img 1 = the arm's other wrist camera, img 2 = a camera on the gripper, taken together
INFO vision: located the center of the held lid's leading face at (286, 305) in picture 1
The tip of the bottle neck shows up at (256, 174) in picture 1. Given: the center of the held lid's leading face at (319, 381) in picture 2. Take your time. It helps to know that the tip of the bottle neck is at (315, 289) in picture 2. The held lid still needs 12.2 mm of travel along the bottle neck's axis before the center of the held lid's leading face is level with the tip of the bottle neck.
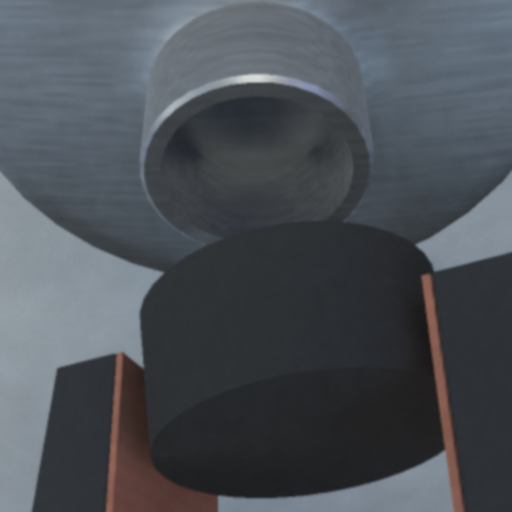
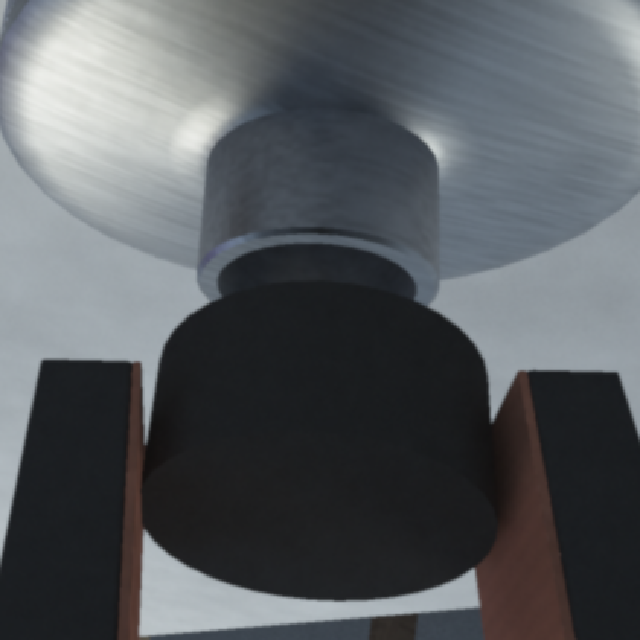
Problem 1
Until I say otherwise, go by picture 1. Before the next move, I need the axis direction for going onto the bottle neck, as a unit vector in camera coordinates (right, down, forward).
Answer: [0.04, -0.71, 0.70]
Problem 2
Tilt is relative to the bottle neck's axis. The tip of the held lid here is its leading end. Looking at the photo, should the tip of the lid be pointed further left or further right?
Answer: It should be pointed further right.
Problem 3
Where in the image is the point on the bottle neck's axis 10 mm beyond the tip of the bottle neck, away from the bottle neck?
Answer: (257, 244)
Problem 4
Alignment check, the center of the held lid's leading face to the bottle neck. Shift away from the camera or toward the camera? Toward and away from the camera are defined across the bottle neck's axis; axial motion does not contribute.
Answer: toward
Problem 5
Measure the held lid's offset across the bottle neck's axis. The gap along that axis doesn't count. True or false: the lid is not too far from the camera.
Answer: False
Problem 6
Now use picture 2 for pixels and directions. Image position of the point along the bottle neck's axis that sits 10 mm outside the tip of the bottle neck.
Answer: (310, 385)
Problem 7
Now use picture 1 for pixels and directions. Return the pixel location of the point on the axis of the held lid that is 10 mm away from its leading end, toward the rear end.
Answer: (303, 399)
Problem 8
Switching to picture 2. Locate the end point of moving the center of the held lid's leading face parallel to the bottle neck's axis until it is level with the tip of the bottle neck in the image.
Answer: (325, 258)
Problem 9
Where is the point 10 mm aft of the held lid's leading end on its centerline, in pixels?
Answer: (315, 482)
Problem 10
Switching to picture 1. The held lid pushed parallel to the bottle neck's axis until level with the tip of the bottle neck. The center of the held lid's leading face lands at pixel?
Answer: (282, 218)
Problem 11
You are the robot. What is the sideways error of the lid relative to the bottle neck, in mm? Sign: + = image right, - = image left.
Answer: +2.6 mm
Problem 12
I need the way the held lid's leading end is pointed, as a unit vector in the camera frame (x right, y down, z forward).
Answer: [-0.09, -0.83, 0.55]
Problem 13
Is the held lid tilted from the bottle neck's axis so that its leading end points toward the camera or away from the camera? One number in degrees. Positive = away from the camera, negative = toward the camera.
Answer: -12
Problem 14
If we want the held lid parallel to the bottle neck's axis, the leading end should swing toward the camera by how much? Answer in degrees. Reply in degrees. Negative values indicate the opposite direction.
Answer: -12
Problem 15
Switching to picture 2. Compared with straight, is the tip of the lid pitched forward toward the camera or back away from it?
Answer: The tip is pitched back away from the camera.
